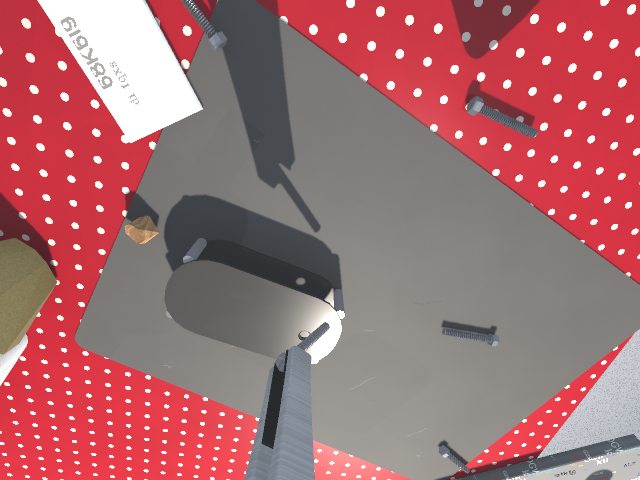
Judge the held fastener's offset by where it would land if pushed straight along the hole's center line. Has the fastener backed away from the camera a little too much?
No
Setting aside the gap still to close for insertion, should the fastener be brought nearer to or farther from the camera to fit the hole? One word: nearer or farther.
farther
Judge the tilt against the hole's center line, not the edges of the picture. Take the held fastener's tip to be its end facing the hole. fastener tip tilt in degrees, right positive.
32
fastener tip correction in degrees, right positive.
-32
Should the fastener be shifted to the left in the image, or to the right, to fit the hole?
It should be shifted to the left.
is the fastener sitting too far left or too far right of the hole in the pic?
too far right
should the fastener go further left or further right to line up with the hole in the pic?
further left
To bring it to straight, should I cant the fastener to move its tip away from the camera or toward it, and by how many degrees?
Tip toward the camera, 8°
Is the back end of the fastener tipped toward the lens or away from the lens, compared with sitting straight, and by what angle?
Toward the lens, 8°
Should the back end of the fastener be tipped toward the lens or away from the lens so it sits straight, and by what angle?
Away from the lens, 8°
